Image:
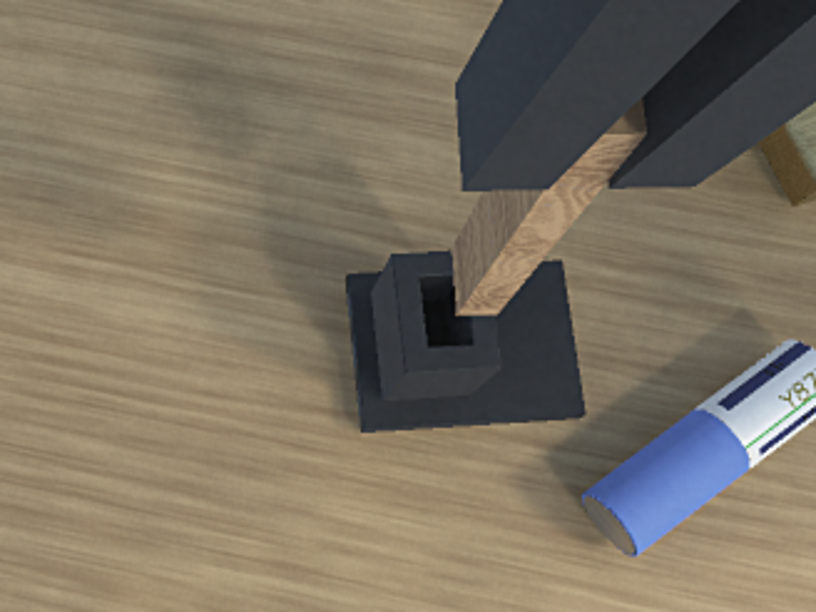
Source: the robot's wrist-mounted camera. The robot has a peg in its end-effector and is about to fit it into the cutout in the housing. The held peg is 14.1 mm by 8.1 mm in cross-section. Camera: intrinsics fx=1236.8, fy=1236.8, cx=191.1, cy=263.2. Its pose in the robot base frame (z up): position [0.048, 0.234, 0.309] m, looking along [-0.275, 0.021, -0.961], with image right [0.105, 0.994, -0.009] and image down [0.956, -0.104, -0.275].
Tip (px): [474, 280]
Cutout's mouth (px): [446, 309]
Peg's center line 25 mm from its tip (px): [499, 244]
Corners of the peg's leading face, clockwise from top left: [451, 247], [491, 246], [497, 314], [457, 315]
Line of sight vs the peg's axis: 19°
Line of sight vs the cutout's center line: 18°
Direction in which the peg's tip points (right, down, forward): [0.04, 0.28, 0.96]
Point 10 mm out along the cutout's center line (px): [455, 298]
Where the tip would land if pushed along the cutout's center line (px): [449, 311]

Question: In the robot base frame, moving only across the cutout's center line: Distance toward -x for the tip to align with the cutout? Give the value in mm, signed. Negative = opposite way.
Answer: 0

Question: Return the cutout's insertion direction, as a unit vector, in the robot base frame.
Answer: [0.00, 0.00, -1.00]

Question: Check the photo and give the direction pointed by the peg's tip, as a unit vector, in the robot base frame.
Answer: [0.01, 0.03, -1.00]

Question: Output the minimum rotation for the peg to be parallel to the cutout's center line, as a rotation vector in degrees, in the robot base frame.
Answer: [-2, 1, 0]

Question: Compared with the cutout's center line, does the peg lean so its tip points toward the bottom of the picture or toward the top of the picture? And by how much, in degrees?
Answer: 0°

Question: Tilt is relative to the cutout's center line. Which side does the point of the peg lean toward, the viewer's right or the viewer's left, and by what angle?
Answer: The viewer's right, 2°
